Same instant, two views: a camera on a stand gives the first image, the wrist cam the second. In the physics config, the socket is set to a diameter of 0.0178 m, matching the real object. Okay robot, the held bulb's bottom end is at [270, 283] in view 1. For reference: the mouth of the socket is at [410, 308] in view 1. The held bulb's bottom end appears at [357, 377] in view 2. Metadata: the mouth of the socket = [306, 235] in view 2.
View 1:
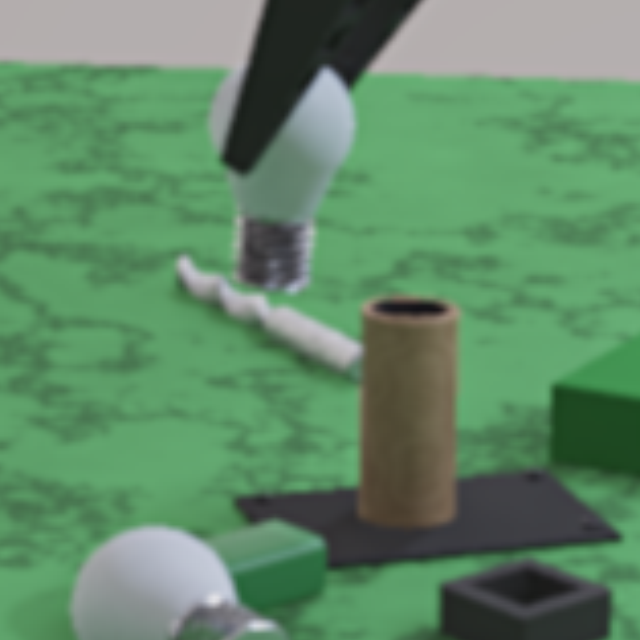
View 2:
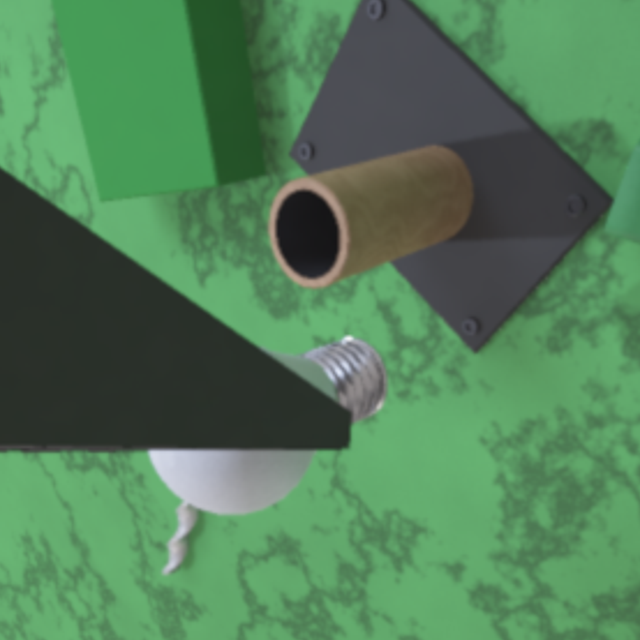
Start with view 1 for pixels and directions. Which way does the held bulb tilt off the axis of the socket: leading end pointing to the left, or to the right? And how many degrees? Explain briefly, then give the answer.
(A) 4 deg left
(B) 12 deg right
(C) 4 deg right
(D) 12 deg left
Leading end at [270, 283]
30 mm back along its center line: [280, 150]
If it were straight, that would be at [271, 149]
The difference has a component of 8.7 px to the right
At about 4.69 px/mm, that's 8.7 / 4.69 = 1.9 mm
Its rear end leans asin(1.9 / 30) = 4° that way, so its leading end points to the left
Answer: A

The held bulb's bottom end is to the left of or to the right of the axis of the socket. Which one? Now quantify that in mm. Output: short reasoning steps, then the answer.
Leading end at [270, 283], socket at [410, 308]
Gap along the axis ≈ 4.5 mm
Pushed straight in, it lands at [270, 303]
Its miss has a component of 140.0 px to the left
Scale that way ≈ 4.6 px/mm
Offset = 140.0 / 4.6 = 30.4 mm
Answer: left, 30.4 mm

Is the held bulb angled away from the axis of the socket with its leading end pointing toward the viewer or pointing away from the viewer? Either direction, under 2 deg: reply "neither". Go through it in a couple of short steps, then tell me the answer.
If it were straight, the held bulb would be seen about 75° from end-on
It's seen about 74° from end-on
Its rear end leans 75 - 74 = 1° toward the viewer, so its leading end points away from the viewer
Answer: neither

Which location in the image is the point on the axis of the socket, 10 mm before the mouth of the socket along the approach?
[411, 264]

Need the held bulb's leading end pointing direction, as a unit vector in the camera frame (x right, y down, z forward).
[-0.12, 0.95, 0.30]

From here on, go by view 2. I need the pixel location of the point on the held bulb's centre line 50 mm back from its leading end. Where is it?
[171, 453]

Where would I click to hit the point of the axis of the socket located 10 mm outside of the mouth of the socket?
[274, 245]

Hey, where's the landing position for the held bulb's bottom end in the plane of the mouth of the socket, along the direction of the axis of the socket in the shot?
[370, 370]

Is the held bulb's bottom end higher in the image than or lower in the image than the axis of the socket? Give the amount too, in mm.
lower, 30.3 mm

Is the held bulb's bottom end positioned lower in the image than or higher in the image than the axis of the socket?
lower
